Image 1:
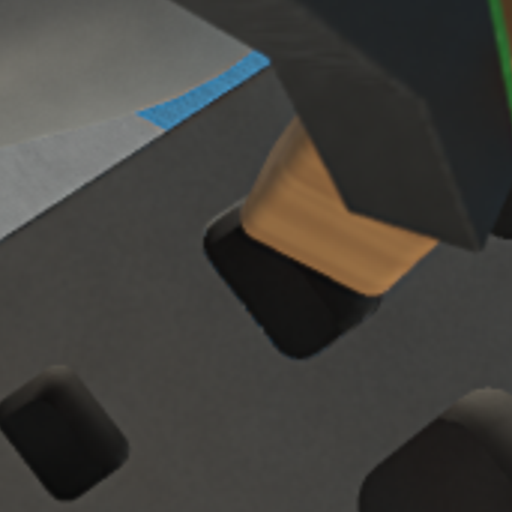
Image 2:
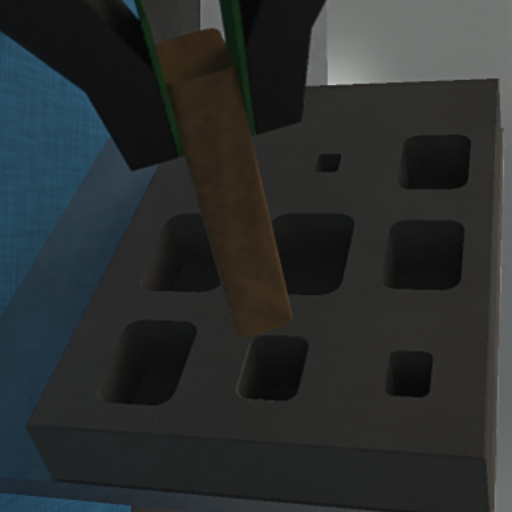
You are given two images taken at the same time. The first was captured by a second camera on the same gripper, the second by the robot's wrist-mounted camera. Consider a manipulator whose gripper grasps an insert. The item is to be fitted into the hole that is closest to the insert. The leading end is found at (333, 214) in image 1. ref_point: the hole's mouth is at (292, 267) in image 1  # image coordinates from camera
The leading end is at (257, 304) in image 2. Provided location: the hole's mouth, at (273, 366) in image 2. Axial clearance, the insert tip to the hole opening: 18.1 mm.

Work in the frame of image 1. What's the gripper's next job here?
Turn the insert 27° clockwise, as seen from its back end. Then slide it straight in.
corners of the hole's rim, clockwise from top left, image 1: (192, 236), (290, 168), (390, 298), (295, 369)
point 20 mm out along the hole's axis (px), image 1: (343, 210)
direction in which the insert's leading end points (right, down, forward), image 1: [-0.37, 0.30, 0.88]
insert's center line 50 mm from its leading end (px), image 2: (199, 82)
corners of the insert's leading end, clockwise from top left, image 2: (221, 287), (275, 271), (295, 322), (238, 340)
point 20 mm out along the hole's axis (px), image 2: (254, 296)
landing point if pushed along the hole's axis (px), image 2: (273, 368)
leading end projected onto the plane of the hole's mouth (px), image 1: (288, 265)
